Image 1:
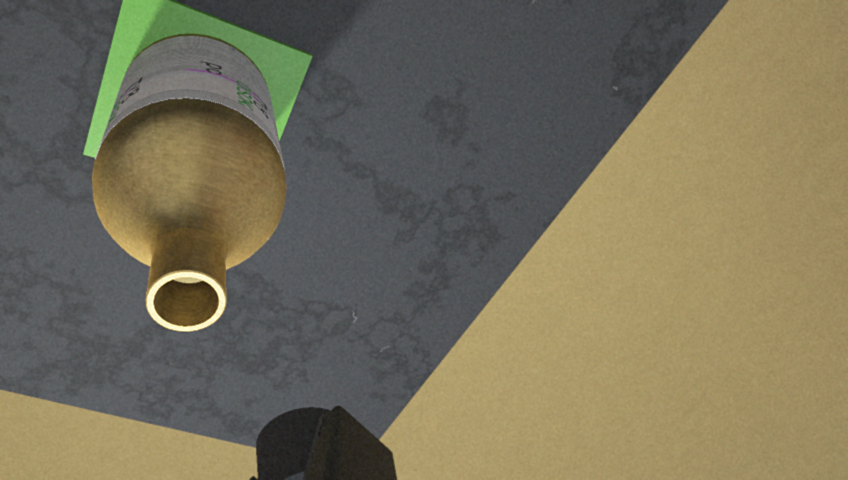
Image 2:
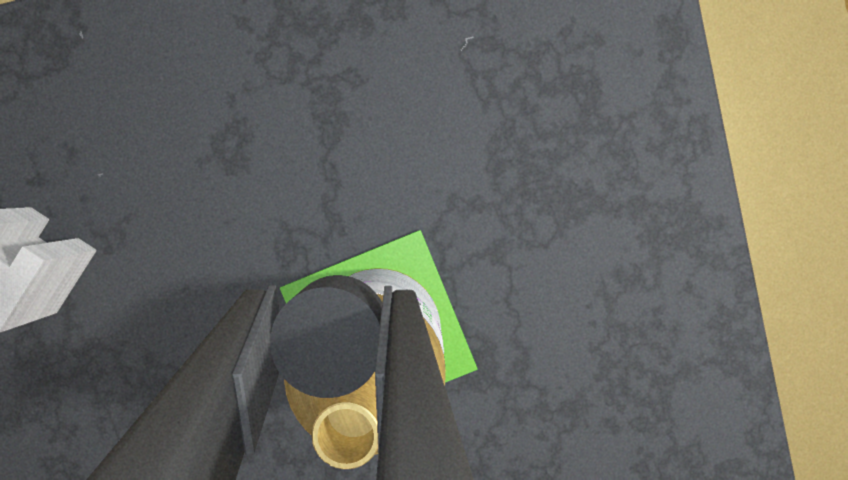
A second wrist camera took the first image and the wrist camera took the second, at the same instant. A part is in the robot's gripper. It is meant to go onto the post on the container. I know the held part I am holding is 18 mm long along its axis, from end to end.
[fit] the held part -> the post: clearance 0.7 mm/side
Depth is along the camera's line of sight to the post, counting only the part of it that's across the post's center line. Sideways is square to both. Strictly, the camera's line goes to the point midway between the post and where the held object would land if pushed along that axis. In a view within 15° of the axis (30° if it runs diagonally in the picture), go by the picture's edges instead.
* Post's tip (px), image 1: (186, 302)
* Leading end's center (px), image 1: (303, 439)
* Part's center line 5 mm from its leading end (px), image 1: (305, 456)
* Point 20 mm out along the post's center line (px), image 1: (183, 359)
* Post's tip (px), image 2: (345, 436)
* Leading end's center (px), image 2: (338, 323)
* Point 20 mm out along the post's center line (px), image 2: (335, 469)
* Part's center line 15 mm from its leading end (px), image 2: (328, 339)
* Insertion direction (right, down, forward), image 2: [0.00, -0.08, 1.00]
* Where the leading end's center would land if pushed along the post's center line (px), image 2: (350, 304)
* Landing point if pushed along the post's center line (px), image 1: (293, 369)
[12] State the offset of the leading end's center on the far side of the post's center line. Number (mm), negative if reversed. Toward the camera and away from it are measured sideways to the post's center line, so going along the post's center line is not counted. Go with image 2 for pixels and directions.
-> -33.2
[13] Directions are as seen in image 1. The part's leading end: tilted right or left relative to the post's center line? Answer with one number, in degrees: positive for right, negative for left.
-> 0.1
